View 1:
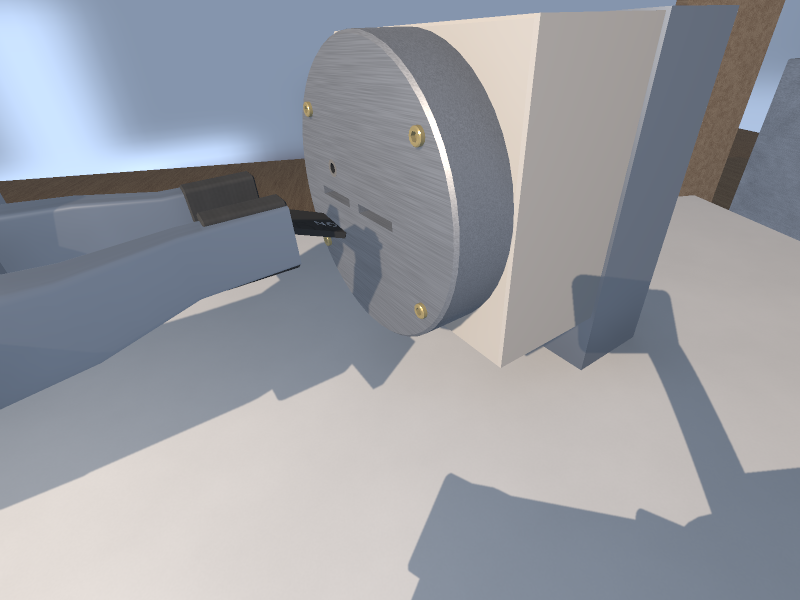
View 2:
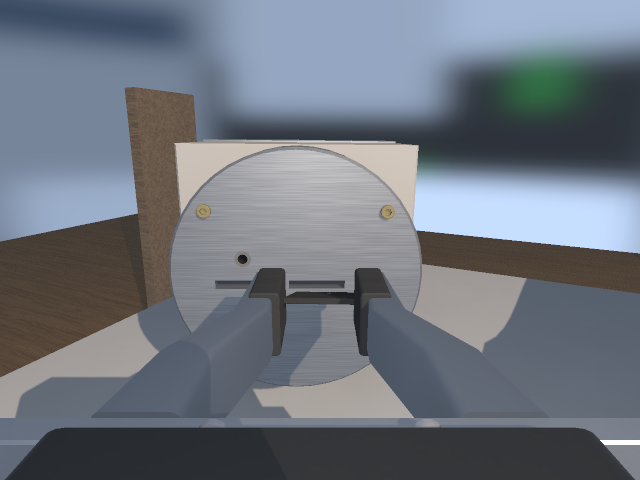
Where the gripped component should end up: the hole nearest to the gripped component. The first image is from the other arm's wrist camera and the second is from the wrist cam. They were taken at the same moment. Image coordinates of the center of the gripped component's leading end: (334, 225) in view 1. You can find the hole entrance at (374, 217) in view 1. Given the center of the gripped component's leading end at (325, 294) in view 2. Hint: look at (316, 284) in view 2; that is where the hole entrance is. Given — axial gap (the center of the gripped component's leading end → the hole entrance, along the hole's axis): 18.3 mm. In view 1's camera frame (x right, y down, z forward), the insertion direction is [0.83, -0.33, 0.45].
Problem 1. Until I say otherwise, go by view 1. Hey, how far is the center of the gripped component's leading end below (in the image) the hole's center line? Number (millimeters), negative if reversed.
-1.2
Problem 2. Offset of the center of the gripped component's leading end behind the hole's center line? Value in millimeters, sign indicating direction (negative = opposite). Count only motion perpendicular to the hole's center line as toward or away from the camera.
-3.9
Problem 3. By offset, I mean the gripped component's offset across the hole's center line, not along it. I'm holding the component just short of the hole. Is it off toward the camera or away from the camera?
It's off toward the camera.
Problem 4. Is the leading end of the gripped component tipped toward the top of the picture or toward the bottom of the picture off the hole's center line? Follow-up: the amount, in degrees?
19.2° down
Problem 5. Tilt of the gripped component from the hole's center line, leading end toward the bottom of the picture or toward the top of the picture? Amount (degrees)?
19.2° down
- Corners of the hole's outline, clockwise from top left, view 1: (357, 203), (391, 222), (392, 232), (358, 212)
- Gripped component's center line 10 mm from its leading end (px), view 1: (307, 222)
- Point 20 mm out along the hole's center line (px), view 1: (327, 230)
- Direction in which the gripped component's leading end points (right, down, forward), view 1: [0.86, 0.00, 0.51]
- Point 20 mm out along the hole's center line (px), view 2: (317, 302)
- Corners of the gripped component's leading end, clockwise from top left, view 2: (296, 291), (353, 292), (353, 297), (296, 296)
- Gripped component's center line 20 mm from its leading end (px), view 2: (321, 298)
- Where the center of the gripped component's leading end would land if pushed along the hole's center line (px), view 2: (323, 279)
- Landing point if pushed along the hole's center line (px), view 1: (377, 213)
